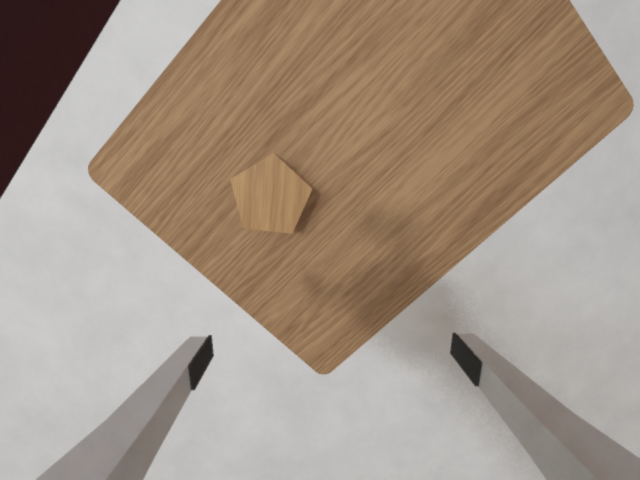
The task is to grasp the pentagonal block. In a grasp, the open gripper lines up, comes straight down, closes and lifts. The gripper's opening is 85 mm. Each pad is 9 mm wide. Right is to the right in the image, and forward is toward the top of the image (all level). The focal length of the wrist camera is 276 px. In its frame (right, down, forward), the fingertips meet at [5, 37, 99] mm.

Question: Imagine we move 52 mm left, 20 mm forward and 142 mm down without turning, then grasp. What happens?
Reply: It slips out as the fingers close.
